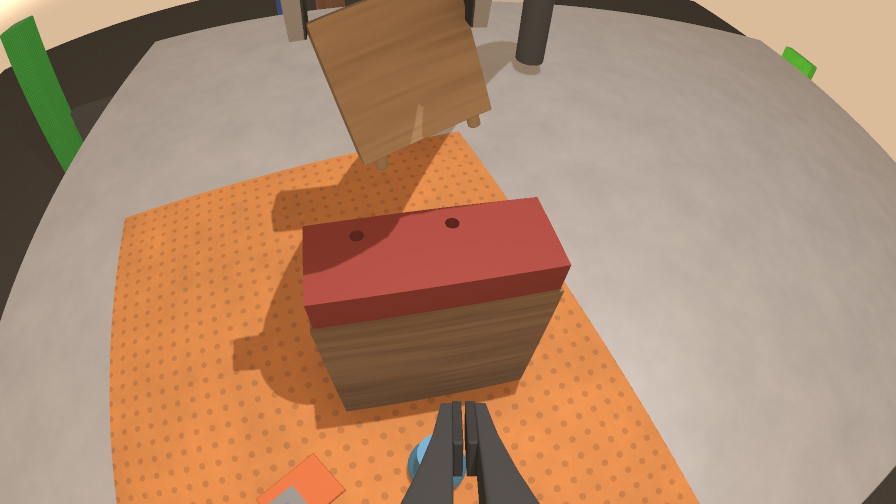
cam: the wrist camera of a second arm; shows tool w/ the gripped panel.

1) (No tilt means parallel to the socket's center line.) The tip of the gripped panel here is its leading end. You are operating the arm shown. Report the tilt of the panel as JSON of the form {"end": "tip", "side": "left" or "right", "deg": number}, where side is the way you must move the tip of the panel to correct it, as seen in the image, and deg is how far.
{"end": "tip", "side": "left", "deg": 18}

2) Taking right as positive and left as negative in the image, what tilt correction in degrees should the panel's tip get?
-18°

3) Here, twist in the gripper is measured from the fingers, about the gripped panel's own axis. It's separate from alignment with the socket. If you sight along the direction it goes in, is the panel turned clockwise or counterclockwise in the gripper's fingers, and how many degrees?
Counterclockwise, 11 degrees

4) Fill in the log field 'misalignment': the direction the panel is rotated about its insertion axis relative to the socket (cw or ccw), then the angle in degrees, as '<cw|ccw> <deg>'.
ccw 13

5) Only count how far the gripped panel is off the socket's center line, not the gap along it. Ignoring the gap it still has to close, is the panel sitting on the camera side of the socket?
No

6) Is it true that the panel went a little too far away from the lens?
Yes

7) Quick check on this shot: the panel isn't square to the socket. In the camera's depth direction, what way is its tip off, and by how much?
Toward the camera, 11°

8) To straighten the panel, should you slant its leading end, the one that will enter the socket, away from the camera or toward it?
away

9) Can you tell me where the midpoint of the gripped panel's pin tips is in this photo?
(430, 145)

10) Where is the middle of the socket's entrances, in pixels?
(404, 229)

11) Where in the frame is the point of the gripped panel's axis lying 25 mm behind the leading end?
(413, 94)

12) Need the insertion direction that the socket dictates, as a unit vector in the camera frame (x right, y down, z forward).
[-0.06, 0.63, 0.77]

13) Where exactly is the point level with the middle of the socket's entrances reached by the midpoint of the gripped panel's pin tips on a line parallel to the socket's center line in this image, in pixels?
(428, 202)

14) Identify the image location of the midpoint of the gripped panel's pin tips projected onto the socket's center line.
(403, 171)
